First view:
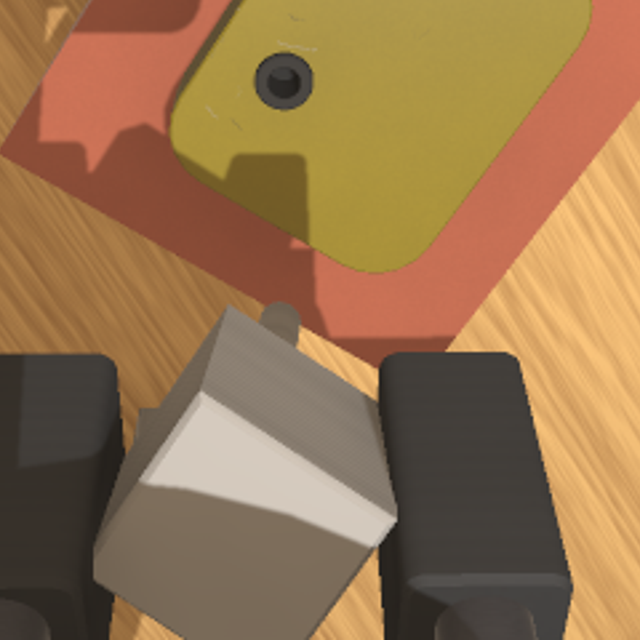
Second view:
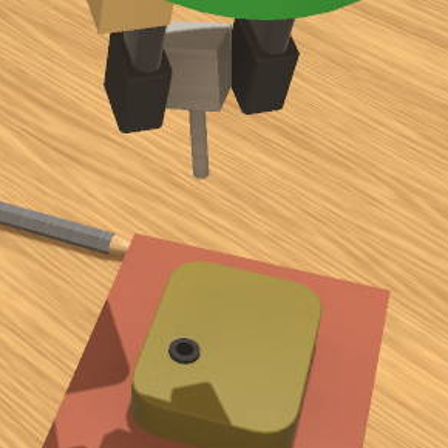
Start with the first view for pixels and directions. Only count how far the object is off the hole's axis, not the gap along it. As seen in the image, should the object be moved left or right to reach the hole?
Right

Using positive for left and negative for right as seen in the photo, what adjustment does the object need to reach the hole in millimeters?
-0.8 mm

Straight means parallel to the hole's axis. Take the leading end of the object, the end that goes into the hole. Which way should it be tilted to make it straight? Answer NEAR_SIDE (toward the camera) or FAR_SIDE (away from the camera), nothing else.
NEAR_SIDE

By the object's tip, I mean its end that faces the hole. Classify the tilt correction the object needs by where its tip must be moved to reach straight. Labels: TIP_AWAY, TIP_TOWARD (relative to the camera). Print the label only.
TIP_TOWARD

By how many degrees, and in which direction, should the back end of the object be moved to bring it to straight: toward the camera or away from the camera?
9°, away from the camera

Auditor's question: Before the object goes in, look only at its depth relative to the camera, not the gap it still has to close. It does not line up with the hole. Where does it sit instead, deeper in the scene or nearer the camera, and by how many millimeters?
Deeper in the scene, 1.5 mm

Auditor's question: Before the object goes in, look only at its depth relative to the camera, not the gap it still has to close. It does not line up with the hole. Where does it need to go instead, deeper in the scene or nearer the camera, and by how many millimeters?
Nearer the camera, 1.5 mm

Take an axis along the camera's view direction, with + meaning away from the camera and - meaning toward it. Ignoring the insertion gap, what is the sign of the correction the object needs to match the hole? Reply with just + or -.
-

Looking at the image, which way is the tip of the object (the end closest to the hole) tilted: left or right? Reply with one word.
right

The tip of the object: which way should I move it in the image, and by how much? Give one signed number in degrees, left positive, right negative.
5°

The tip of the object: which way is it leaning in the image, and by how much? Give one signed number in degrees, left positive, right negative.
-5°
